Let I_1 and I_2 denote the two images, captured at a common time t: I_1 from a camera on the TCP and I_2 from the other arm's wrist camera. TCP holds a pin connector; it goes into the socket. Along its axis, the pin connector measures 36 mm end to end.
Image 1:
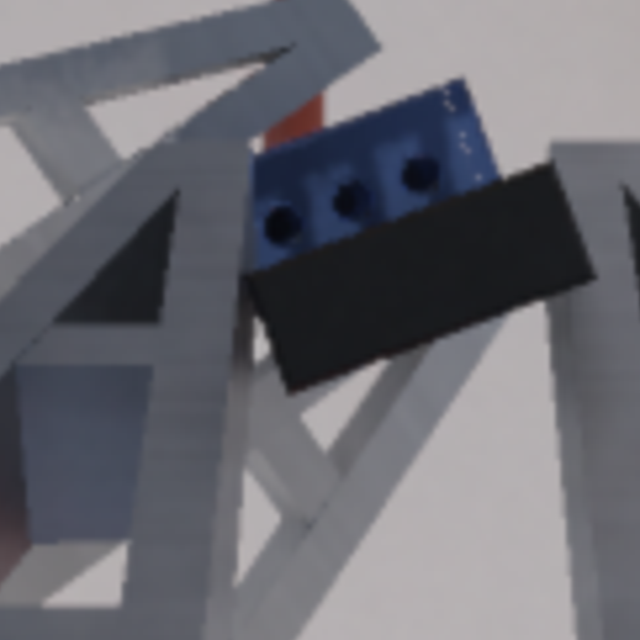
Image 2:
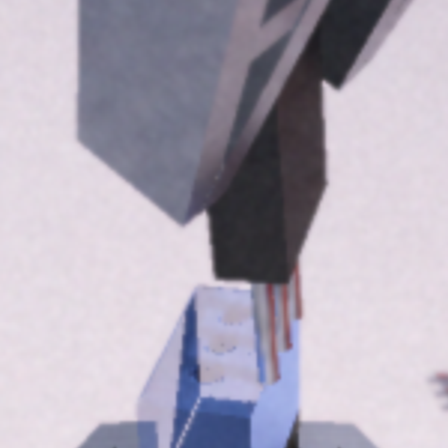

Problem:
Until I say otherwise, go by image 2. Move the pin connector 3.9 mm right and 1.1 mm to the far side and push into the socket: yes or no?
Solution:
No. That move goes the wrong way. Tilt the pin connector's tail end 3 degrees right and 2 degrees to the far side, pivoting on its leading end. Shift the pin connector 3.9 mm left and 1.1 mm to the far side. Then slide it straight in.

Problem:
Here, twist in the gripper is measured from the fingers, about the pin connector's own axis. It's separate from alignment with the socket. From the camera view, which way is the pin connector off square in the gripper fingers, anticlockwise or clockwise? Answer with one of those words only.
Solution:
anticlockwise
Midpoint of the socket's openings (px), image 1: [352, 199]
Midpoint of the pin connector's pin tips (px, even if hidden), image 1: [381, 279]
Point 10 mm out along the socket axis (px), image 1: [371, 197]
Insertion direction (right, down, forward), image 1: [-0.10, 0.00, 1.00]
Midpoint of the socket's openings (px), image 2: [220, 343]
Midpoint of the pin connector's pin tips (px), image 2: [281, 346]
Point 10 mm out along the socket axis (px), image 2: [214, 203]
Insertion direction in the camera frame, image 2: [0.04, 0.78, 0.62]
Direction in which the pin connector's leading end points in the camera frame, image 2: [0.08, 0.76, 0.65]
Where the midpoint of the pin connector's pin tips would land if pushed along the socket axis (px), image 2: [281, 350]
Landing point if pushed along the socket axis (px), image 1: [380, 279]

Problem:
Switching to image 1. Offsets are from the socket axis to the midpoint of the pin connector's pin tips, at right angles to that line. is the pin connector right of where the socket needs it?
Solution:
yes
